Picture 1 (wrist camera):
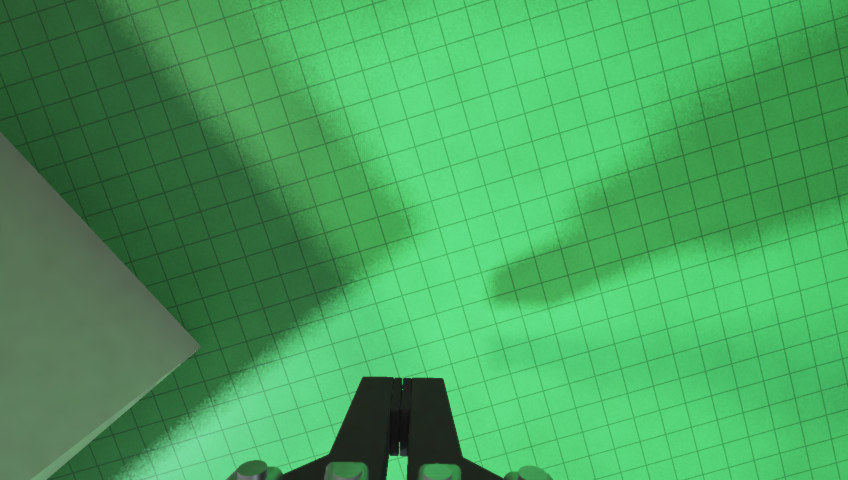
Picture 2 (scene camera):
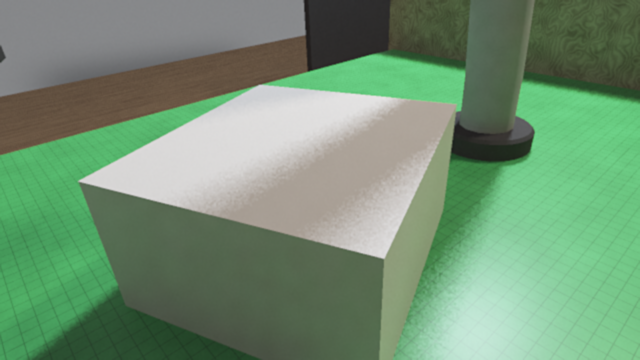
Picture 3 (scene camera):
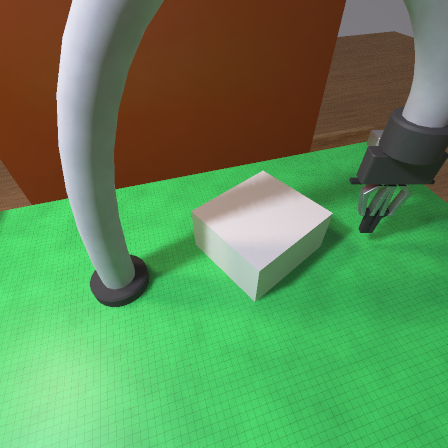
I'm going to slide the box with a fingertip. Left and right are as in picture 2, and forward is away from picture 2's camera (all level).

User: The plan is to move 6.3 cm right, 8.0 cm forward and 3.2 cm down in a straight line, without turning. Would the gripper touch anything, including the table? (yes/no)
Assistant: yes
